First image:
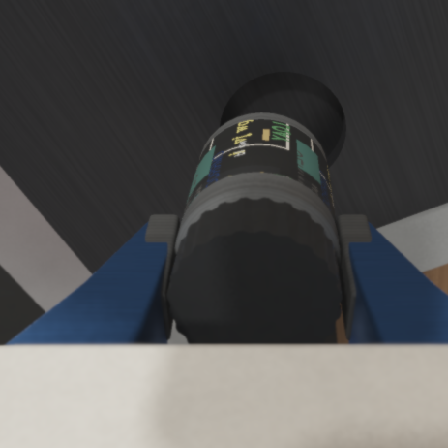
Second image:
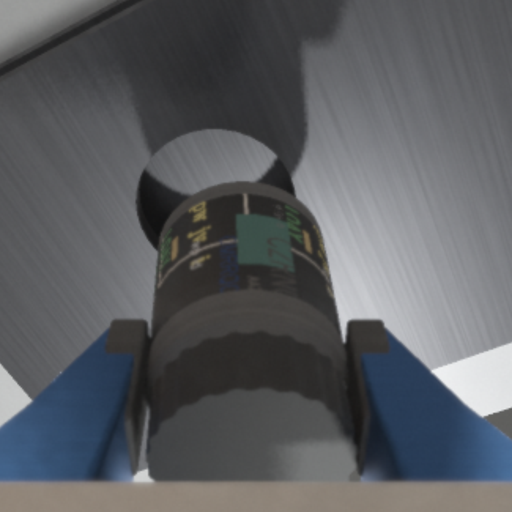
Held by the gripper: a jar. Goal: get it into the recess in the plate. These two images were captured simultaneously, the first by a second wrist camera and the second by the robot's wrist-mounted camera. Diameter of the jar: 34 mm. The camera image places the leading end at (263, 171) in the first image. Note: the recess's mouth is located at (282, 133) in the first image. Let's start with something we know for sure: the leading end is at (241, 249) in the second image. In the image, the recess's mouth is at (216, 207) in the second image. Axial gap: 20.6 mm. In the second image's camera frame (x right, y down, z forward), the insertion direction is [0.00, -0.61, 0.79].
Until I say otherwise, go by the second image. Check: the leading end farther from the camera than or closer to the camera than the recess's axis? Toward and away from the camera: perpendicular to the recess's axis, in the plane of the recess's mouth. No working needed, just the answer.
Closer
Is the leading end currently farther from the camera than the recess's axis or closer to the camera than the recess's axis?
Closer
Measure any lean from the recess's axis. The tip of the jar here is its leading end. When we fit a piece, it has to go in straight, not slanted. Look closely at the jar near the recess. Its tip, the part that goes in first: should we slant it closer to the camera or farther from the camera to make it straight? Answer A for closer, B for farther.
B
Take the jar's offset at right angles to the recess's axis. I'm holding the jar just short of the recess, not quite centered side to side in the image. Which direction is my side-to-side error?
Rightward.
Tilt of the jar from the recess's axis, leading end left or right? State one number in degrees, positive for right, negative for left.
-2
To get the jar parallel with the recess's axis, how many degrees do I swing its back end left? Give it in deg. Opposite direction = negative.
2
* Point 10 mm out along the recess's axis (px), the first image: (283, 149)
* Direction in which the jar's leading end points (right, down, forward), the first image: [0.04, -0.54, 0.84]
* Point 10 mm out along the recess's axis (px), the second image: (214, 228)
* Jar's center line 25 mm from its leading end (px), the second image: (245, 327)
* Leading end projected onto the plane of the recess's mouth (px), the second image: (241, 204)
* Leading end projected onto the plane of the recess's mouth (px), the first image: (262, 135)
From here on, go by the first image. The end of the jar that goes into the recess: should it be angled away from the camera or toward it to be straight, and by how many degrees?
Toward the camera, 5°
